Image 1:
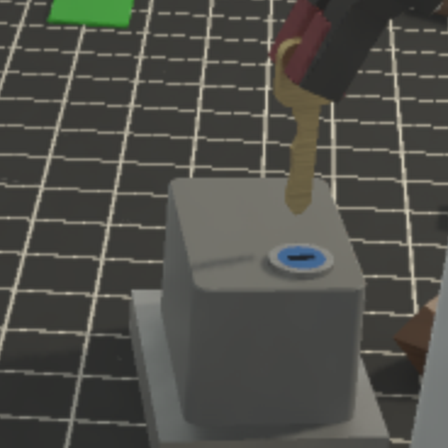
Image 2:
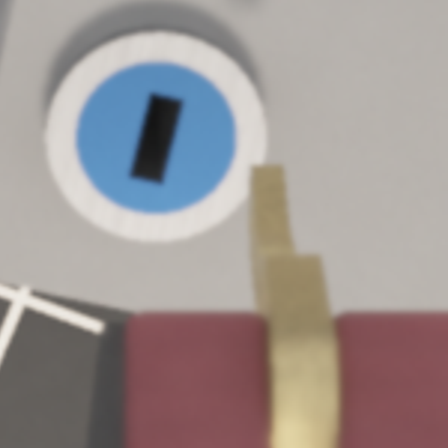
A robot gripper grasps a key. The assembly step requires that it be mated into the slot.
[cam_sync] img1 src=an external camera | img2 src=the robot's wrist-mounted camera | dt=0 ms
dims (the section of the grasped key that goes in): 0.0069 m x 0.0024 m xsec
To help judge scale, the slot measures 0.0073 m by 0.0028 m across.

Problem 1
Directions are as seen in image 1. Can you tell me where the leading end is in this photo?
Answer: [296, 212]
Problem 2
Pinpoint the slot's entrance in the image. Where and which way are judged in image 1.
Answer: [301, 257]
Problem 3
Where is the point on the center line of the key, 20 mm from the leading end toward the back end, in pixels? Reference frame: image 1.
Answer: [302, 143]
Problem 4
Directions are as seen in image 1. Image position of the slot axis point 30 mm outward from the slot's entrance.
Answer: [309, 152]
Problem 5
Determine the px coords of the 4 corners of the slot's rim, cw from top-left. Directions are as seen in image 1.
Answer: [286, 255], [314, 255], [315, 260], [288, 260]
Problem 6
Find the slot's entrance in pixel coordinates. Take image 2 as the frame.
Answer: [156, 138]
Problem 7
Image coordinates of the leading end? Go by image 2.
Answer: [264, 190]
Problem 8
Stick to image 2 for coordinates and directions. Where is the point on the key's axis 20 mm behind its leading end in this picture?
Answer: [277, 294]
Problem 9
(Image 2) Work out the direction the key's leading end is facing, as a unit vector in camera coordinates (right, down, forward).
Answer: [0.00, -0.35, 0.94]
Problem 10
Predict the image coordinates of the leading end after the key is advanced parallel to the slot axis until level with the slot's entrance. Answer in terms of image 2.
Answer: [256, 151]
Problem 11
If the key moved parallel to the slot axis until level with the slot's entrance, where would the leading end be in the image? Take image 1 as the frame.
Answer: [293, 244]
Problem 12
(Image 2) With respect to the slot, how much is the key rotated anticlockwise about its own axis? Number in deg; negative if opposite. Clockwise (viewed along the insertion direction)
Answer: 14
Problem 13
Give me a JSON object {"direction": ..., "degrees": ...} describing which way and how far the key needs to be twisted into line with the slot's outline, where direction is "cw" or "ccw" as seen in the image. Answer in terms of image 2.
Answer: {"direction": "cw", "degrees": 14}
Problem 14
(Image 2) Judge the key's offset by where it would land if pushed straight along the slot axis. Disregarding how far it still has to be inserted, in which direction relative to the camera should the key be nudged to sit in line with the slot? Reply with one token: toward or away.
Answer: toward
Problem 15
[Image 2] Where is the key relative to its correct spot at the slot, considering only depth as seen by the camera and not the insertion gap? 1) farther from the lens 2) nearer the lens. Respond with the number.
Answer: 1
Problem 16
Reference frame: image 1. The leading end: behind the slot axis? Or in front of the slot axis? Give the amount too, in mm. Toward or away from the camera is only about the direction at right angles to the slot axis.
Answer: 7.7 mm behind
